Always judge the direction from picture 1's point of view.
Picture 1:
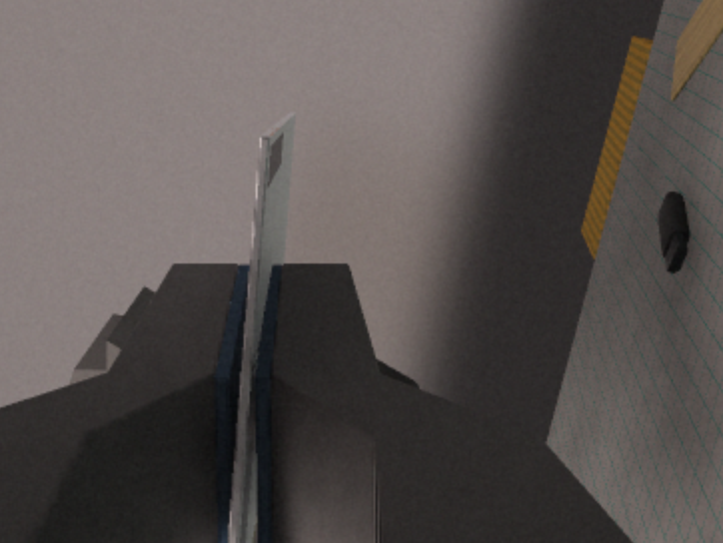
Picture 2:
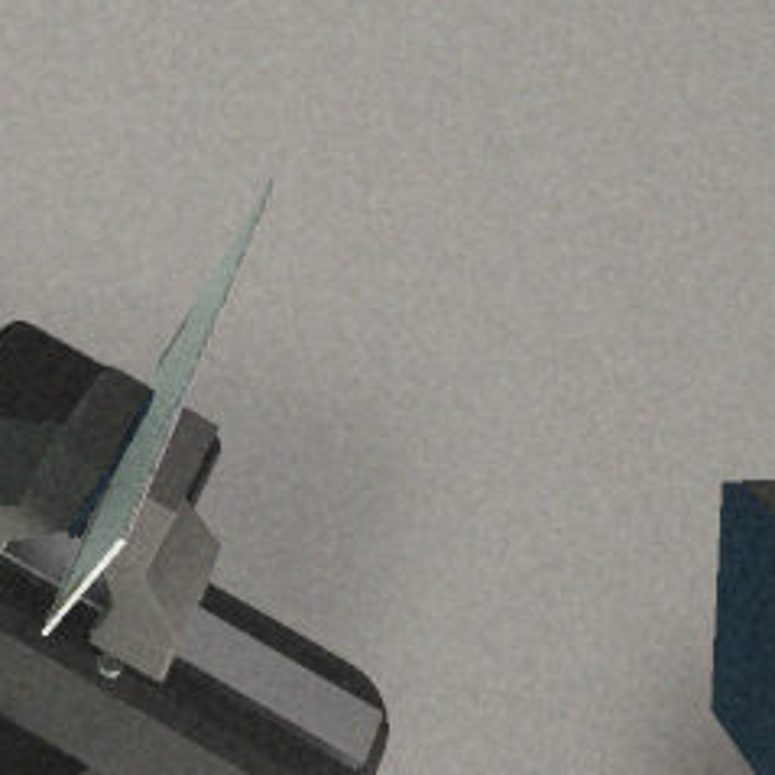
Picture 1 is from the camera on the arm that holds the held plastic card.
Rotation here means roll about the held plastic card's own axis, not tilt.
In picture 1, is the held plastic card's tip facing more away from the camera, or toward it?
Away
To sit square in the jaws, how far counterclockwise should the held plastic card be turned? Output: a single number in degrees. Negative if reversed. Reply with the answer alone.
4.8
